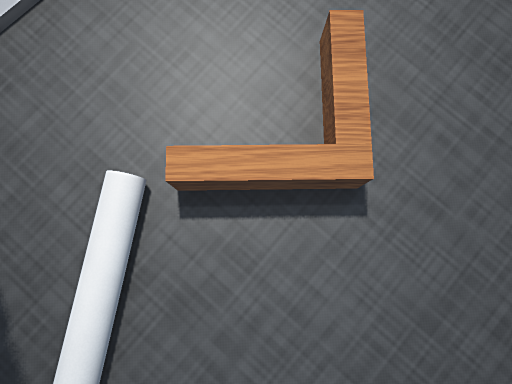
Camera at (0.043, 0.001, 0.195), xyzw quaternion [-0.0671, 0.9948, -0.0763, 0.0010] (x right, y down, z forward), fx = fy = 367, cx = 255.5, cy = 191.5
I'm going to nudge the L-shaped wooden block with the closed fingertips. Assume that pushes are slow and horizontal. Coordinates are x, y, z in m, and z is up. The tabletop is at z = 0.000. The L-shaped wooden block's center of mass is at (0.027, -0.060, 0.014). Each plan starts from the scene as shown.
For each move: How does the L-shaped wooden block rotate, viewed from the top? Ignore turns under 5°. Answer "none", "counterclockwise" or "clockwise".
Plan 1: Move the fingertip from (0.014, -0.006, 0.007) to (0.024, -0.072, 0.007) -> counterclockwise
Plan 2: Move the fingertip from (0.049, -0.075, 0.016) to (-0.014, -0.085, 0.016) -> clockwise
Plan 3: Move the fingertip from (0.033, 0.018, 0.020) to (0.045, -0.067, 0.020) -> clockwise
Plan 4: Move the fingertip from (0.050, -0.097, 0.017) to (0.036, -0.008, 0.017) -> counterclockwise
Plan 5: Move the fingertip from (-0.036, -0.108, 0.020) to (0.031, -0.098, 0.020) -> counterclockwise
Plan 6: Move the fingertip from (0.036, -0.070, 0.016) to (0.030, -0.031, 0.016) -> counterclockwise
